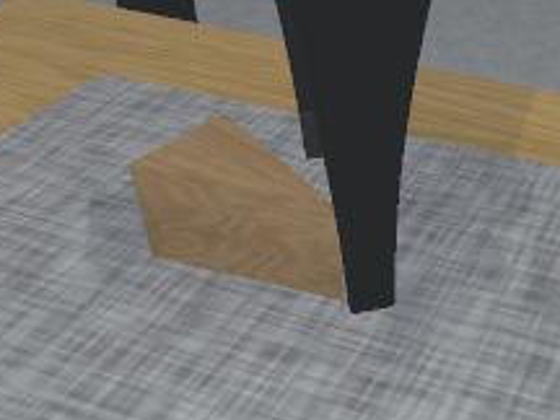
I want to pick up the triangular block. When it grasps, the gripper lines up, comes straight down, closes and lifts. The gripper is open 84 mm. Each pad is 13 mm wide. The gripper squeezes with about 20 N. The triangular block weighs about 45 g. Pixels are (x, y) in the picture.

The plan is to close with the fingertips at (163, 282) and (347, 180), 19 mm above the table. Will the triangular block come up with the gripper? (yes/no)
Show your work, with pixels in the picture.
Way in: clear.
The fingers overlap it by 23 mm from their tips.
Width at the pads: 24 mm
Once gripped, the pads press on it about 15° from head-on.
Weight: about 45 g
Center of mass: (235, 206), 16 mm horizontally from the middle of where it's gripped
The pads can hold that.
Answer: yes
